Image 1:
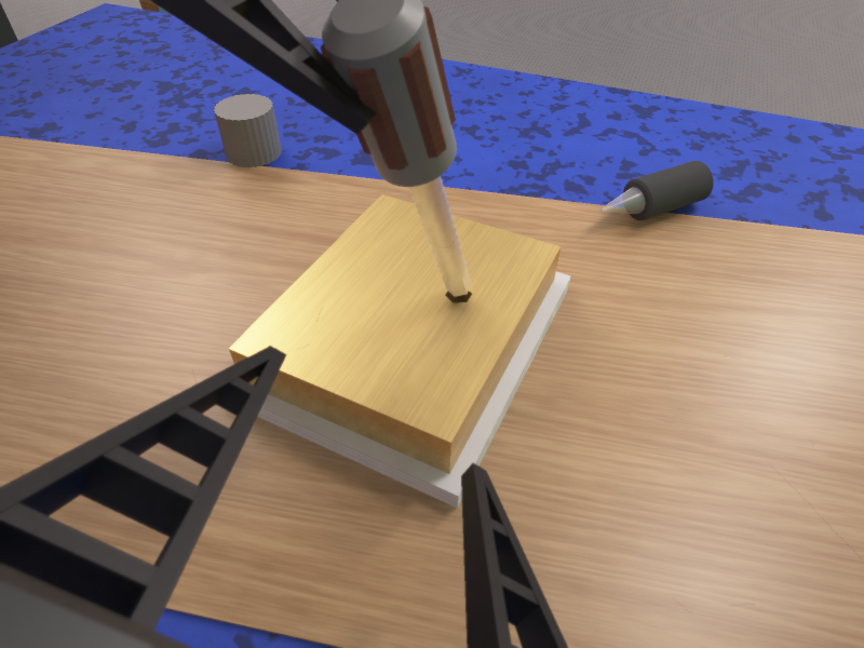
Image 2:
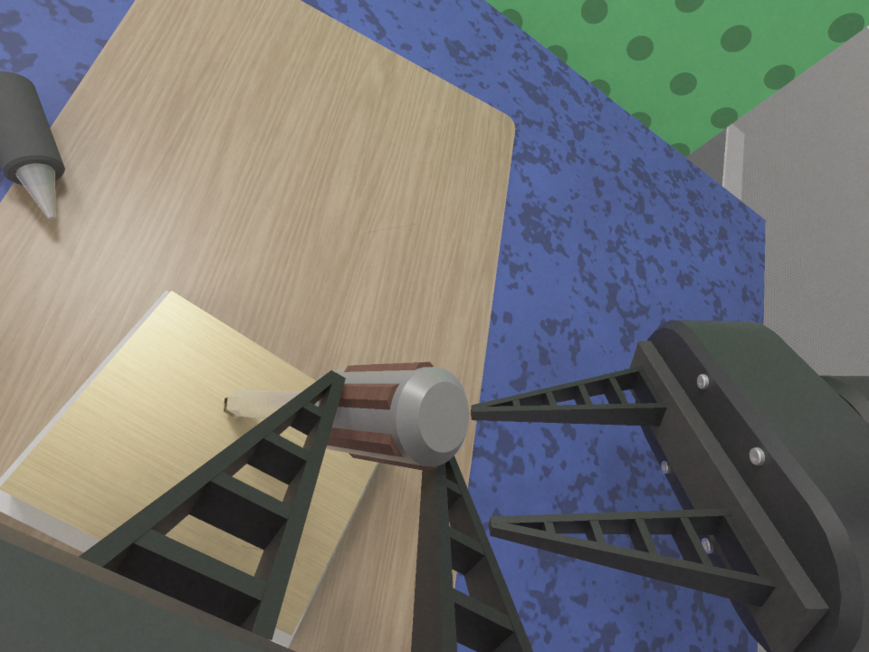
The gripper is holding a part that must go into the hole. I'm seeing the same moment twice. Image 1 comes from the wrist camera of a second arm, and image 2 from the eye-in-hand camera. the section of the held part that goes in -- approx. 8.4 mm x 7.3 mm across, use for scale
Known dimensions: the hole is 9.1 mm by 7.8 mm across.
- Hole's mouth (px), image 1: (458, 294)
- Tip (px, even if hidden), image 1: (459, 286)
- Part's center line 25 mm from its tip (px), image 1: (444, 243)
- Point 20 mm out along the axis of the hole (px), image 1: (461, 246)
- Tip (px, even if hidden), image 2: (237, 403)
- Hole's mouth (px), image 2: (236, 405)
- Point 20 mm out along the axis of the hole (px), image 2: (245, 391)
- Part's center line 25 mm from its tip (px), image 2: (271, 405)
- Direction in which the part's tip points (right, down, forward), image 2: [-0.67, 0.08, 0.73]
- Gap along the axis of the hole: 3 mm
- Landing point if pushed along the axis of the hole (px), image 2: (236, 405)
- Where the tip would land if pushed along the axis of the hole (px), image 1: (458, 294)

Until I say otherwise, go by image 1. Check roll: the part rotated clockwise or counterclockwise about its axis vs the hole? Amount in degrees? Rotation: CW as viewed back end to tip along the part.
2 deg counterclockwise

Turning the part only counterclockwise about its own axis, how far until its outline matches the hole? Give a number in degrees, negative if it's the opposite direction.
-2

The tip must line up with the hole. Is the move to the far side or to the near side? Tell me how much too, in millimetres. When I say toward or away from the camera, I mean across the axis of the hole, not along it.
0 mm

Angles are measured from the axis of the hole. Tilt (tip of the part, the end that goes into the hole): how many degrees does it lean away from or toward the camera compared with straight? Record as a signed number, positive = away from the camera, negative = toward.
18°

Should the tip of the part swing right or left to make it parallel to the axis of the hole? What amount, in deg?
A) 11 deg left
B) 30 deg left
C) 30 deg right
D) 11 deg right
A

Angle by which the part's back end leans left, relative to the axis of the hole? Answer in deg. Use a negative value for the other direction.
+11
